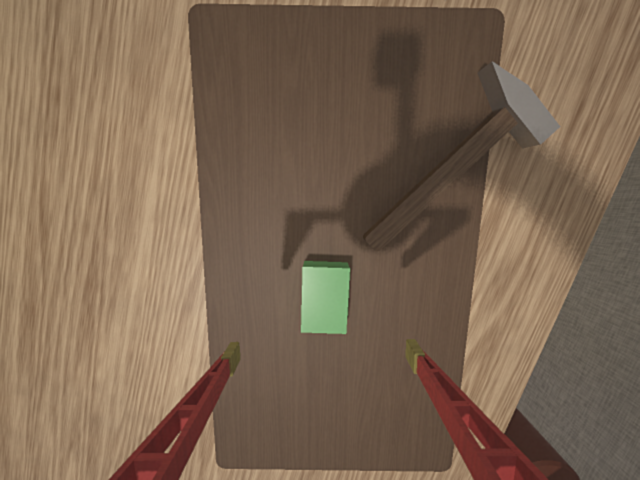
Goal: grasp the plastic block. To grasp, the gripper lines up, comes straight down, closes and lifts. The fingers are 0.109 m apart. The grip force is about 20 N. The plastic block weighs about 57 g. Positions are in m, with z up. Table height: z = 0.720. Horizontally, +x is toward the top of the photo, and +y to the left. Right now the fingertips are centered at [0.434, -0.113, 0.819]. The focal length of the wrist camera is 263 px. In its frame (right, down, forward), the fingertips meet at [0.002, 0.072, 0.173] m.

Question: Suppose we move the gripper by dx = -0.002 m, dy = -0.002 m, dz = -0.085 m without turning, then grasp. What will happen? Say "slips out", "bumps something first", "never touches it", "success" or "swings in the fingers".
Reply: success

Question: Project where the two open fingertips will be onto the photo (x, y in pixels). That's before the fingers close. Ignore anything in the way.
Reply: [268, 301] and [379, 299]

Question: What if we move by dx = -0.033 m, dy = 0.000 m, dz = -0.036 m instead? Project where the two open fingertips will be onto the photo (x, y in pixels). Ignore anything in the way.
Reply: [255, 361] and [389, 359]

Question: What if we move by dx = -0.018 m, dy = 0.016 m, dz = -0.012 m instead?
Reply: [223, 364] and [375, 361]
